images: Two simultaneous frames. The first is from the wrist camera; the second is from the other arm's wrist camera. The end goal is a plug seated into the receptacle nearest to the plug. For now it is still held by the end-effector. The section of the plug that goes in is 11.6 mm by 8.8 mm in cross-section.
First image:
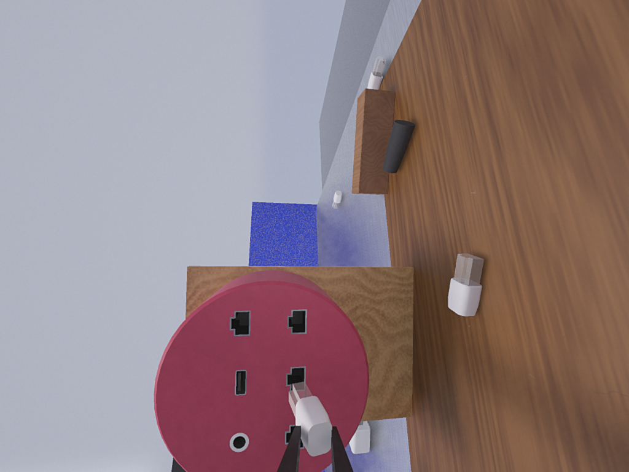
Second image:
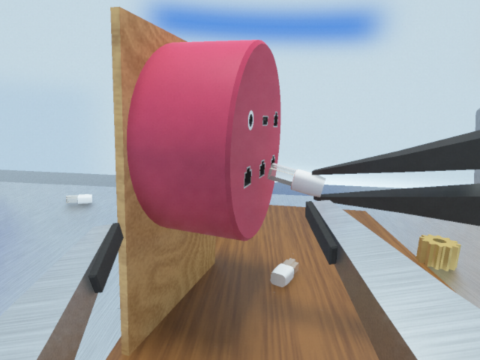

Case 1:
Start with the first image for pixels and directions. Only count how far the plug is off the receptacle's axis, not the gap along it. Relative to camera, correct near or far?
Near

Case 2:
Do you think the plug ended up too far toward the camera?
No

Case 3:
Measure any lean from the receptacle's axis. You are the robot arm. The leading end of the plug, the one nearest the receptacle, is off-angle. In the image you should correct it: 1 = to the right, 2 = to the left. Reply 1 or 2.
1
